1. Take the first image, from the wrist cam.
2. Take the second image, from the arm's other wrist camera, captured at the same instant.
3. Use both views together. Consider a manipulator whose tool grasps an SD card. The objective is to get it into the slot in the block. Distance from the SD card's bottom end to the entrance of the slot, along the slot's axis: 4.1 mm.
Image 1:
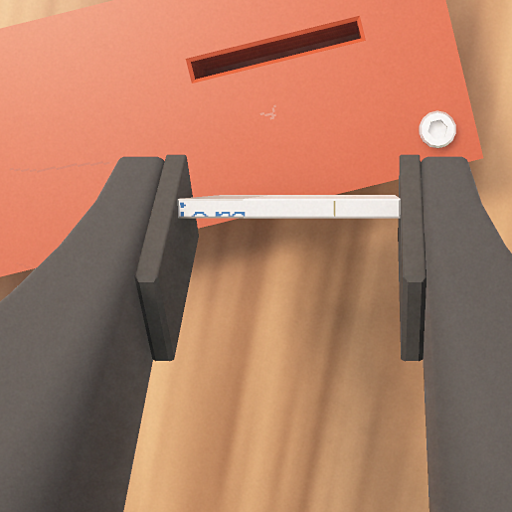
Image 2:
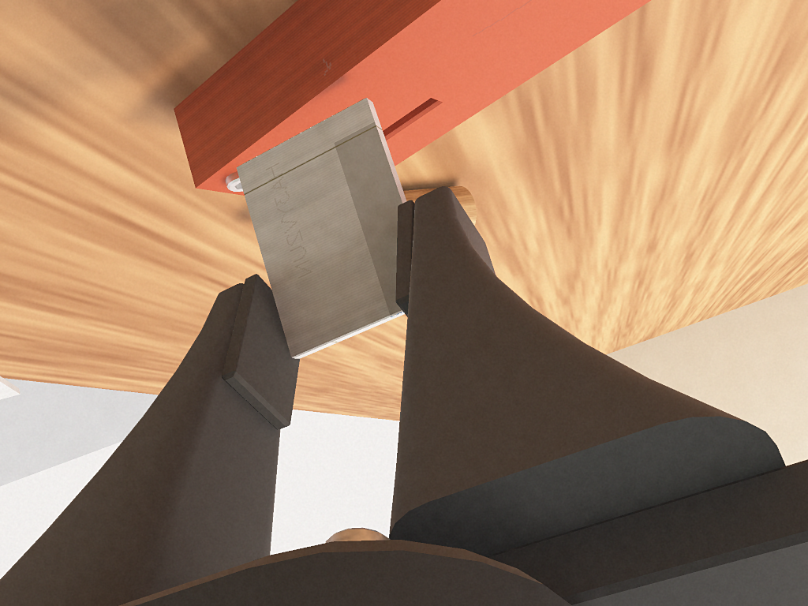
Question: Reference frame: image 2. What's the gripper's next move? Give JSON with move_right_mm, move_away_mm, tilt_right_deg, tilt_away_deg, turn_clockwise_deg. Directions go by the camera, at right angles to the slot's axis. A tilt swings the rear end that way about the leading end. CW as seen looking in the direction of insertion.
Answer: {"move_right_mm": 12.2, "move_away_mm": 18.5, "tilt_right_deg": 0, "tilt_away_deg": 0, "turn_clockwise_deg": -14}
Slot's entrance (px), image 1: [275, 49]
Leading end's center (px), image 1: [308, 202]
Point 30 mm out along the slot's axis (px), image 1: [249, 15]
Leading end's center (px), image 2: [302, 134]
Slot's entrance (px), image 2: [381, 137]
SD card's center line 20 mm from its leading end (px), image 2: [340, 253]
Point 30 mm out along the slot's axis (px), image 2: [435, 293]
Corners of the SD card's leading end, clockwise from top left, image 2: [236, 166], [366, 96], [372, 101], [243, 169]
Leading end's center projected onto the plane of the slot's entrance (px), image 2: [295, 111]
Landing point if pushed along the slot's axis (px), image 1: [310, 201]
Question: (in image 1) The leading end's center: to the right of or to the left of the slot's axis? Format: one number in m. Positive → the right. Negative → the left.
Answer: +0.0049
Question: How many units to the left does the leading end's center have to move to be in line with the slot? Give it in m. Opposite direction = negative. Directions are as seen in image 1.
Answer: +0.0049
